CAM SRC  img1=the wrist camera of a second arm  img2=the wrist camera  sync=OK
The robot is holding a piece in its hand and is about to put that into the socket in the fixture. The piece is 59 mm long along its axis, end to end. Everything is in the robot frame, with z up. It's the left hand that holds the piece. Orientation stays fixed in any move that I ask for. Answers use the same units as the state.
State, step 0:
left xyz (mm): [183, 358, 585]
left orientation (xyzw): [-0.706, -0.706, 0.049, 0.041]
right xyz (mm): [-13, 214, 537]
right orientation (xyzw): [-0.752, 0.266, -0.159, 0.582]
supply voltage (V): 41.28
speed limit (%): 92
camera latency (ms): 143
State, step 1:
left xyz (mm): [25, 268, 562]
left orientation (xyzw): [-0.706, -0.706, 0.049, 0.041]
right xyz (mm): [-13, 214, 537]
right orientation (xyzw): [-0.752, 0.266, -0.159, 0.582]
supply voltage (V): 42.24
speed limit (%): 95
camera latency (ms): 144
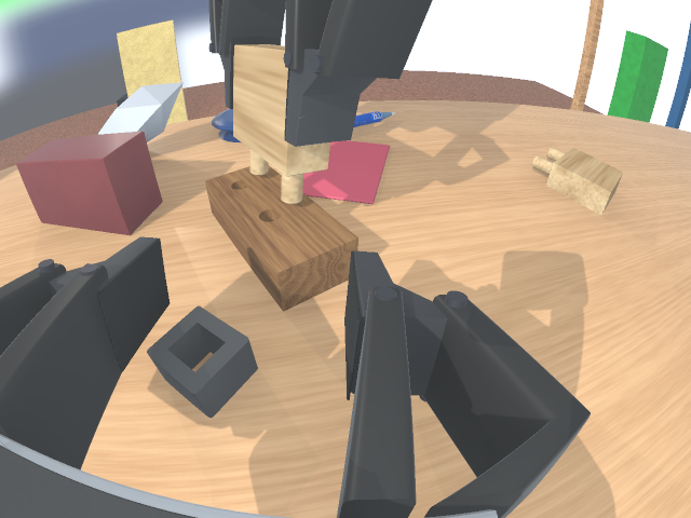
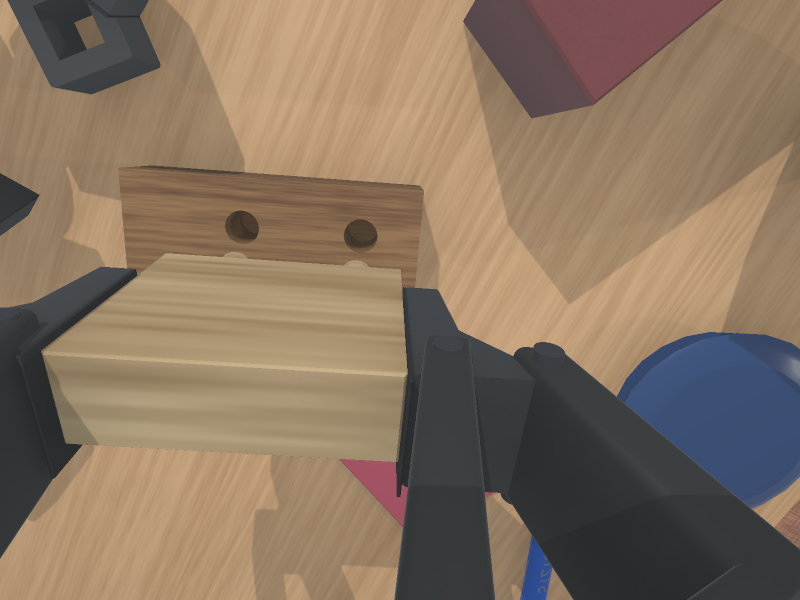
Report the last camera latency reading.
144 ms
